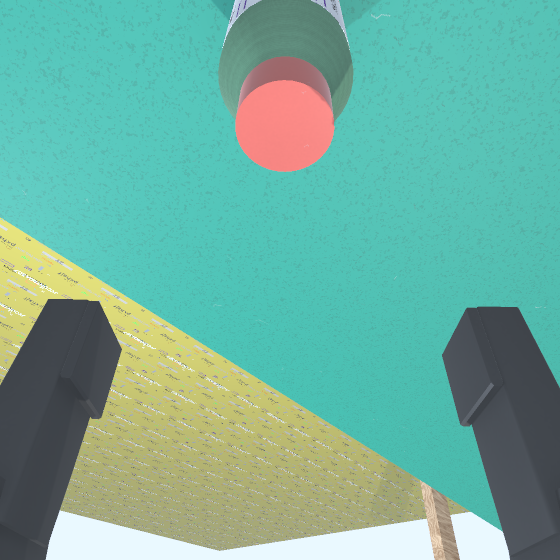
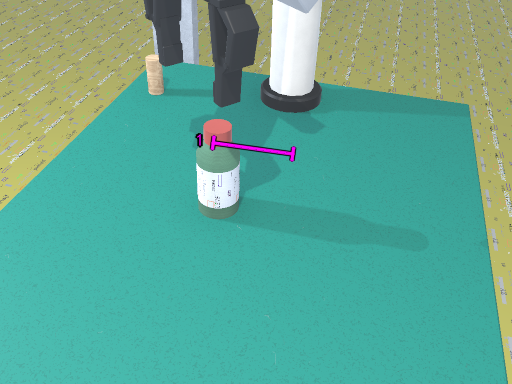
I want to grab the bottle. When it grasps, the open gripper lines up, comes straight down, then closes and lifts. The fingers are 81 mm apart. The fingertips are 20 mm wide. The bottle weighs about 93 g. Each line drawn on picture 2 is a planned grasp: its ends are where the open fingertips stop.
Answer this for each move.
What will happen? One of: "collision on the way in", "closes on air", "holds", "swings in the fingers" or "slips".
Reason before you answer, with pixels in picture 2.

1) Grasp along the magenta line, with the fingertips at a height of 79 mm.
Open fingertips: (213, 142) and (292, 153)
Way in: a finger hits the bottle at (208, 128).
Answer: collision on the way in
